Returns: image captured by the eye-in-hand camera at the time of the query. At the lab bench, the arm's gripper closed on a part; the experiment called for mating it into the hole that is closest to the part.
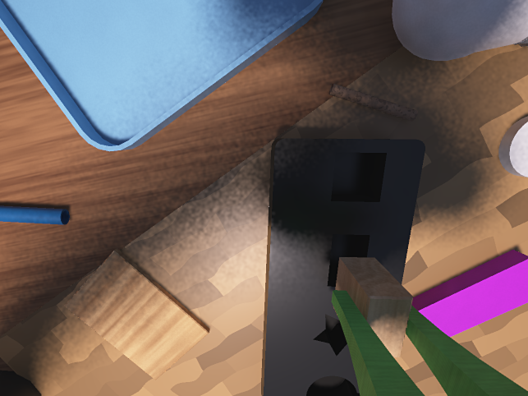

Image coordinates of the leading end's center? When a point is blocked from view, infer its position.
(352, 282)
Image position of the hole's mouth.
(348, 261)
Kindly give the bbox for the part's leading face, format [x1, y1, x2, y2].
[334, 257, 372, 305]
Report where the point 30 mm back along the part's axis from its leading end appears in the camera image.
(378, 319)
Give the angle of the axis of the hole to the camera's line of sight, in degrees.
27°
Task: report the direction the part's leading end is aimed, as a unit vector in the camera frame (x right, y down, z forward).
[0.04, -0.32, 0.95]
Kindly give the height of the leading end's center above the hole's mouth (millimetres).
12 mm
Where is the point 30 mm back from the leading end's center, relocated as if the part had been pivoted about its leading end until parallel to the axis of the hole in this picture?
(376, 316)
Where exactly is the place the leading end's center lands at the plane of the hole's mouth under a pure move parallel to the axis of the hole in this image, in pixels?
(345, 272)
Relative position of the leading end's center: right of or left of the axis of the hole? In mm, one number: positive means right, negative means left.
0
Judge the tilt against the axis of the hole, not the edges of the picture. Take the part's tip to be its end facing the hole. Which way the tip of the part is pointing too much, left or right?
It points too much to the left.
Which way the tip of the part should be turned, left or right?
It should be turned to the right.
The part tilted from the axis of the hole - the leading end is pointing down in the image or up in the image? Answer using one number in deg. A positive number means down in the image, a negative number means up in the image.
-2
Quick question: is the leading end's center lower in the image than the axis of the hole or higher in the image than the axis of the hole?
Lower
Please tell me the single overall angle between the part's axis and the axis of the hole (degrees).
3°
